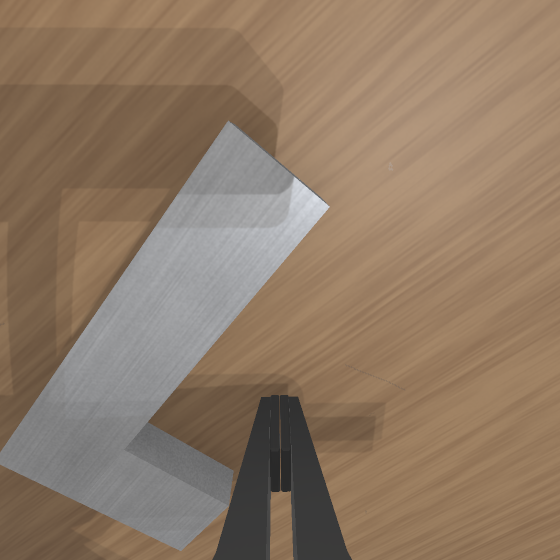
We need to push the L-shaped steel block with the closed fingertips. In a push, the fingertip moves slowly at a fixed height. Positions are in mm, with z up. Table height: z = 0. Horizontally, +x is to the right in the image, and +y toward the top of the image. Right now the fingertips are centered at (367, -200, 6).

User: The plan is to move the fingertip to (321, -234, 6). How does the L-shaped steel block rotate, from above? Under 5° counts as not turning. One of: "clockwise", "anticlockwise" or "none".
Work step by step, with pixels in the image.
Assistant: The push goes from (279, 413) to (139, 498).
In the image, it goes mostly left.
The center of mass is at (150, 380).
The push's line passes below the center of mass.
Pushing left, below the center of mass, turns it clockwise.
Answer: clockwise

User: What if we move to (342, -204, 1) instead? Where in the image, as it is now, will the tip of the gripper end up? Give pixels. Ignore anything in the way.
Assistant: (199, 416)

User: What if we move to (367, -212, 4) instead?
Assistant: (279, 442)
